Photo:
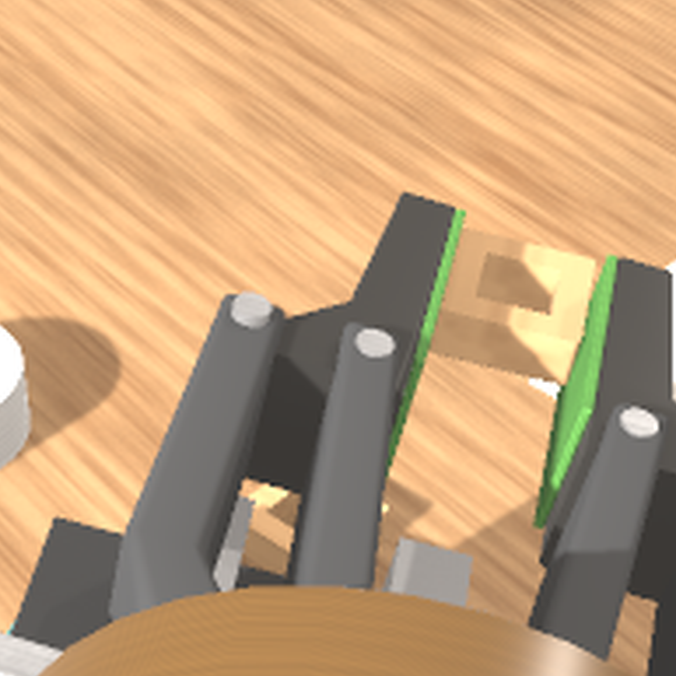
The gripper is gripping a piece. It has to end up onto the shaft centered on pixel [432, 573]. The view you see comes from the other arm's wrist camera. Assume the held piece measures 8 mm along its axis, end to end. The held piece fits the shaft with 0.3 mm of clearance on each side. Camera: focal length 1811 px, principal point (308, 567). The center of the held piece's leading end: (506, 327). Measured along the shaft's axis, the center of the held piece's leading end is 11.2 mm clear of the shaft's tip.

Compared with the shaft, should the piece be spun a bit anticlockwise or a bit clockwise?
anticlockwise
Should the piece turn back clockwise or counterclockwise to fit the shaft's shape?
counterclockwise
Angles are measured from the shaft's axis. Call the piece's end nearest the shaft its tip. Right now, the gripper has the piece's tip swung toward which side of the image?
Right
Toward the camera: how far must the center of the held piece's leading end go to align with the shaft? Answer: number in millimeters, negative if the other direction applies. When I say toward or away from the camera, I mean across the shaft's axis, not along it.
38.6
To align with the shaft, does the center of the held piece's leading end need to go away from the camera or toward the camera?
Toward
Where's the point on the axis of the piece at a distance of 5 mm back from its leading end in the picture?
(514, 299)
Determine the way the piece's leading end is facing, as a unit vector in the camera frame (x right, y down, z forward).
[-0.14, 0.68, 0.72]
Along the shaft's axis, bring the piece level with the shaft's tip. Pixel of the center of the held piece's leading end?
(484, 387)
